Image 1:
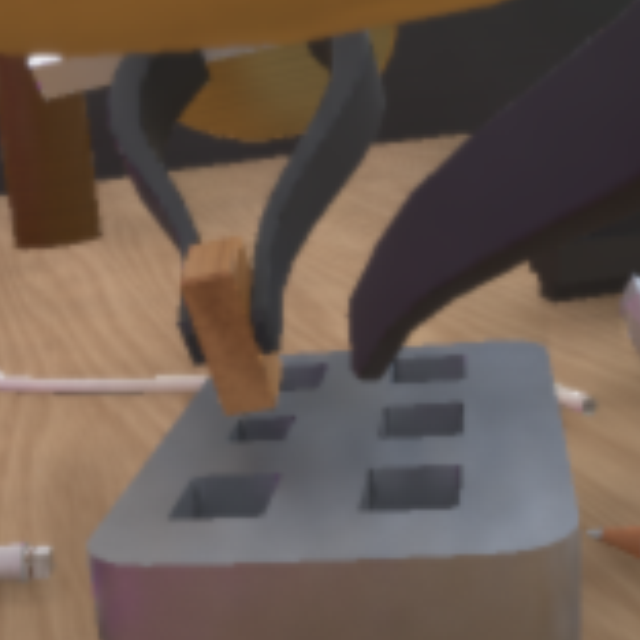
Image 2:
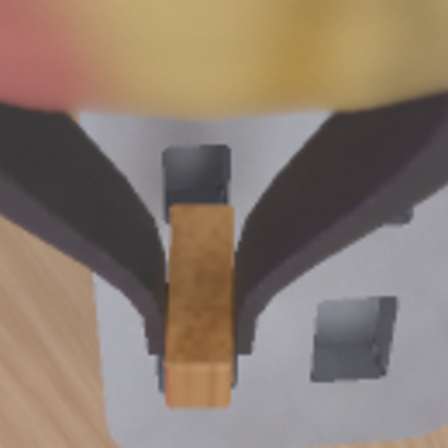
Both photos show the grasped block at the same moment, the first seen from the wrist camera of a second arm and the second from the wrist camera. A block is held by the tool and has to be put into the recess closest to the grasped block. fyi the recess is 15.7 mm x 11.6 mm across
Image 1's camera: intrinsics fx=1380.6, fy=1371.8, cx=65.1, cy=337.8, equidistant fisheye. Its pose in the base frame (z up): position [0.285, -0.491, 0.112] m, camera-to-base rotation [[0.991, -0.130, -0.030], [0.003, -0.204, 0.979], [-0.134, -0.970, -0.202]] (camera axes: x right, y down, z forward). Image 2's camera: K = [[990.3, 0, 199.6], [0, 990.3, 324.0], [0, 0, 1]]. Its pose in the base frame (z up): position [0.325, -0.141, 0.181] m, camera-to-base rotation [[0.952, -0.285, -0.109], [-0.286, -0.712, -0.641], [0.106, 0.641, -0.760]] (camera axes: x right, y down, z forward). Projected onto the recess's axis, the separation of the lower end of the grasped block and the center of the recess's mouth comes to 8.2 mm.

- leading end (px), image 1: (254, 392)
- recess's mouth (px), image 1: (261, 428)
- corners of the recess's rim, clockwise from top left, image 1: (239, 418), (295, 415), (285, 439), (225, 442)
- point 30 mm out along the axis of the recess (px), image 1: (245, 278)
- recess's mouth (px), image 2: (196, 185)
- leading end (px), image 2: (202, 228)
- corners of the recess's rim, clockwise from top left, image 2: (162, 147), (230, 143), (229, 221), (164, 225)
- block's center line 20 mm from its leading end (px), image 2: (199, 330)
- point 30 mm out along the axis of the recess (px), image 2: (217, 292)
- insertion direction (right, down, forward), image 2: [-0.11, -0.64, 0.76]
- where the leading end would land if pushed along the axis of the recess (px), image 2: (197, 201)
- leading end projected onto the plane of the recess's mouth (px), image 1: (259, 433)

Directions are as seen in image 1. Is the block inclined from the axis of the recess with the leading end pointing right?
yes

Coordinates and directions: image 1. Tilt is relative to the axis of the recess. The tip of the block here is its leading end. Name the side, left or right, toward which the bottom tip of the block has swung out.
right

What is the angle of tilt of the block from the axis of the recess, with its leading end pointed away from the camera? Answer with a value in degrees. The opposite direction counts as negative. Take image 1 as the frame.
18

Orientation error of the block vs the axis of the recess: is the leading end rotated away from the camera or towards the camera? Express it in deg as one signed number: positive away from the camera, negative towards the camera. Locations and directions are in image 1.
18

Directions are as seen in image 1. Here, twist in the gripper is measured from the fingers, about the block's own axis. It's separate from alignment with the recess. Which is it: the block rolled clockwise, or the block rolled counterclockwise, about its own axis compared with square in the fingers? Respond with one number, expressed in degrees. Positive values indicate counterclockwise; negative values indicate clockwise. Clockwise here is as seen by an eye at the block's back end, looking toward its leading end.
-1

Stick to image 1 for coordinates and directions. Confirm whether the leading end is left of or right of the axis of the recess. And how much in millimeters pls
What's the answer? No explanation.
1 mm left

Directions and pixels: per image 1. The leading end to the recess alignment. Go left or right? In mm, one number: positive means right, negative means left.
1

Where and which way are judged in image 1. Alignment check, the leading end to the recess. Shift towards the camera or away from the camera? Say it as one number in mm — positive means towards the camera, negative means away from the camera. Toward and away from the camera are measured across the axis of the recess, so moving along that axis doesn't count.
-3

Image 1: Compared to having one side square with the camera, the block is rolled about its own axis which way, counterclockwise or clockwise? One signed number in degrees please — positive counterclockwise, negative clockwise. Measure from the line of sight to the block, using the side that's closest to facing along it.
-16

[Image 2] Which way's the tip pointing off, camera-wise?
Toward the camera.

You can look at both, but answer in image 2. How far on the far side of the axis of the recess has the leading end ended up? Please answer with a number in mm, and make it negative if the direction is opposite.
3

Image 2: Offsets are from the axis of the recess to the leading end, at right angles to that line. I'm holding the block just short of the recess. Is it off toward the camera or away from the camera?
It's off away from the camera.
